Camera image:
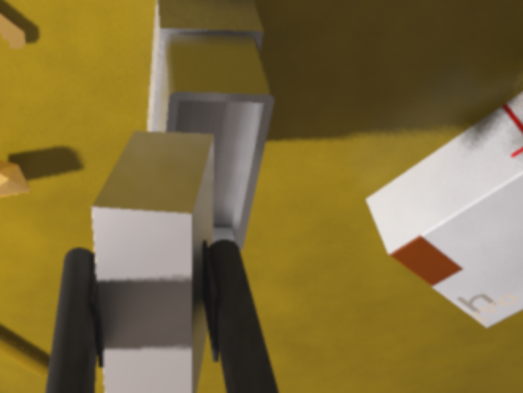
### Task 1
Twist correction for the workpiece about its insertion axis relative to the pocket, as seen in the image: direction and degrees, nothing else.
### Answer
clockwise 6°
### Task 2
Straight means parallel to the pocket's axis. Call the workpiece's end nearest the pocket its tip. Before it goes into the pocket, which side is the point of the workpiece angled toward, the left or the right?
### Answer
It's angled toward the right.
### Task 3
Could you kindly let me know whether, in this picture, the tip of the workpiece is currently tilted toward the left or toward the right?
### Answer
The tip is tilted toward the right.
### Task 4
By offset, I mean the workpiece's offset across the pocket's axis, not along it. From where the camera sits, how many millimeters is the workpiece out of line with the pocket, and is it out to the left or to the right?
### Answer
10.7 mm, to the left
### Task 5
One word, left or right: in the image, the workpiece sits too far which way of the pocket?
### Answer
left
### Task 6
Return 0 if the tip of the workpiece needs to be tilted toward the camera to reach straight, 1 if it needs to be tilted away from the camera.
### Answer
0
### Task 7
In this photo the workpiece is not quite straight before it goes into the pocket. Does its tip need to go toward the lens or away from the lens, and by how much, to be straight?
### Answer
Toward the lens, 16°
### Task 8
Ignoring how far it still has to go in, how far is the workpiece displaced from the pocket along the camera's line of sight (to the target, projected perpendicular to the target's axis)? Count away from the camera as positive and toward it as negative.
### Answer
-4.7 mm
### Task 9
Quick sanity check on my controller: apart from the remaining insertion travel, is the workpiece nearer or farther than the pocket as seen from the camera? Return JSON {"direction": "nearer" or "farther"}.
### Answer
{"direction": "nearer"}
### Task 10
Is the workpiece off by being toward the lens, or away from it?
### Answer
Toward the lens, 4.7 mm.
